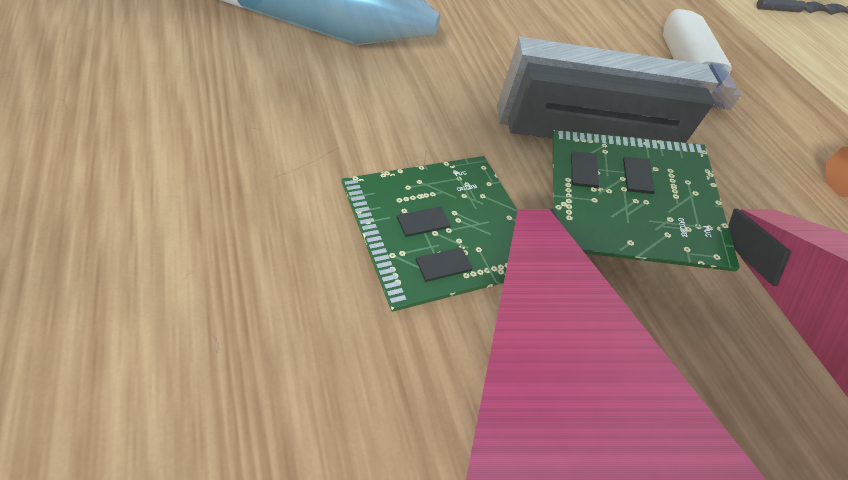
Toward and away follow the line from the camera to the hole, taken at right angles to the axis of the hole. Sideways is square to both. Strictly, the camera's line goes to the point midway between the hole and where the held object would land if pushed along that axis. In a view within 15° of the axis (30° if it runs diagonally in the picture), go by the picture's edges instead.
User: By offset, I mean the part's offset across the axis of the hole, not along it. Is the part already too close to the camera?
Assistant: Yes

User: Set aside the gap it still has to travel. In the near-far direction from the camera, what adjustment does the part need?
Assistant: Move it farther from the camera.

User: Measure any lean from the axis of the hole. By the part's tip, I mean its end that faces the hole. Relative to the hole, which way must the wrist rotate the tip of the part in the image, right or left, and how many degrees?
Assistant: Left, 7 degrees

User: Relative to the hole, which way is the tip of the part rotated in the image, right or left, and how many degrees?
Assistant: Right, 7 degrees

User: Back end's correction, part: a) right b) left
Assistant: a

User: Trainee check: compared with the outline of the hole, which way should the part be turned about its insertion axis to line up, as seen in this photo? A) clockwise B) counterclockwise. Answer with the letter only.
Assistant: A

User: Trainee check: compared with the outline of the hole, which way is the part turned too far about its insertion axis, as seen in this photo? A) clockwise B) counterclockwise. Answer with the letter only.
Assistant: B

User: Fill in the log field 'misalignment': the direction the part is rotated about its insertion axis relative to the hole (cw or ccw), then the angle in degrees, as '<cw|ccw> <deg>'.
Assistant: ccw 9

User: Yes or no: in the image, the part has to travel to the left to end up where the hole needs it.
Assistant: Yes

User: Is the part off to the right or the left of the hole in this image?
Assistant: The right

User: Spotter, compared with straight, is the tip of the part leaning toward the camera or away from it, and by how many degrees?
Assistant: Away from the camera, 5°

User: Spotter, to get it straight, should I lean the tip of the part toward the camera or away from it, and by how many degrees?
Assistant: Toward the camera, 5°

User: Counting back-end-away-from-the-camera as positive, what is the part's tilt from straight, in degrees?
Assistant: -5 degrees
